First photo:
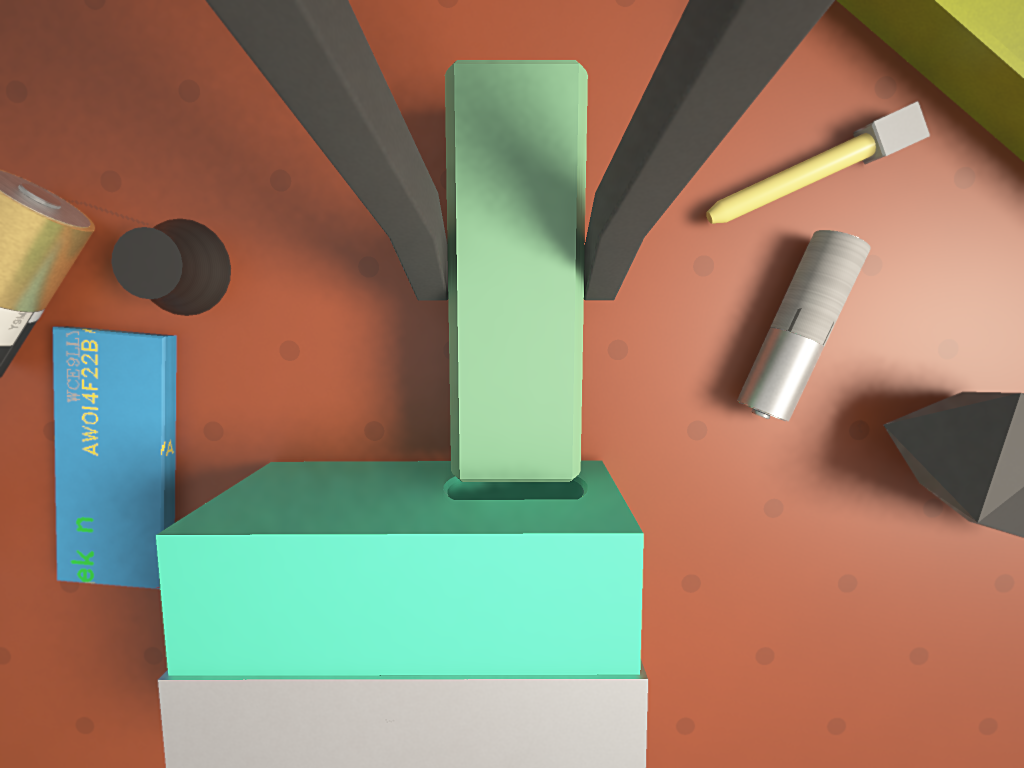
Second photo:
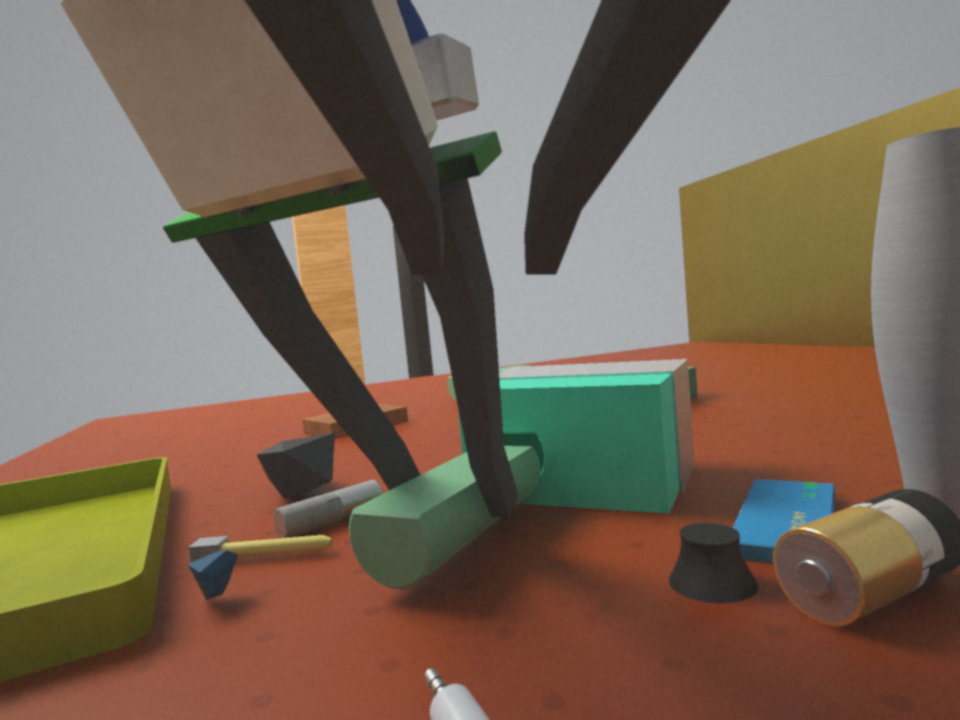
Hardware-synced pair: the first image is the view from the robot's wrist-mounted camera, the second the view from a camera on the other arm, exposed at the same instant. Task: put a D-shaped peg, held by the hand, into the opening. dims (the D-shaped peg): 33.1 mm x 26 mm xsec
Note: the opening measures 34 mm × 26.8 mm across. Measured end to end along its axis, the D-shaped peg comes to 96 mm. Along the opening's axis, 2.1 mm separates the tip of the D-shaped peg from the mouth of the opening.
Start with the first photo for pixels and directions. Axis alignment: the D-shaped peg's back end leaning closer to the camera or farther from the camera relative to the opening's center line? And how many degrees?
1° closer

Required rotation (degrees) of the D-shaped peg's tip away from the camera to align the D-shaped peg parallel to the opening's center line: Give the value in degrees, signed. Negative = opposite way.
-1

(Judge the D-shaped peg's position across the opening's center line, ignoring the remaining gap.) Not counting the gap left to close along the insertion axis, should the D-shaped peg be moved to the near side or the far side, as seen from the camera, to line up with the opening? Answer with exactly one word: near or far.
near

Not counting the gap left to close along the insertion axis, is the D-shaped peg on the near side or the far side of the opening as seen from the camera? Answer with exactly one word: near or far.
far

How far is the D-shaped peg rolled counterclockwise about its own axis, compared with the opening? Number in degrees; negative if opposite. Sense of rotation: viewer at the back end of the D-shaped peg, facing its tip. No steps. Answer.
0
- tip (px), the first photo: (515, 472)
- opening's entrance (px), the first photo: (515, 485)
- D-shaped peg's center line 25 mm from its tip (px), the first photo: (515, 375)
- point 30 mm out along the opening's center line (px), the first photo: (515, 365)
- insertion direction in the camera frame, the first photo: [0.01, 0.99, 0.13]
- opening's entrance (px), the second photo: (509, 454)
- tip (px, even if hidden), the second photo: (508, 465)
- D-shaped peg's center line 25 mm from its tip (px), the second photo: (484, 480)
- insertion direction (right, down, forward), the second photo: [0.44, -0.12, 0.89]
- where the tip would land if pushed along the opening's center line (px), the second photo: (509, 464)
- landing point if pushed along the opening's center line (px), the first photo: (515, 479)
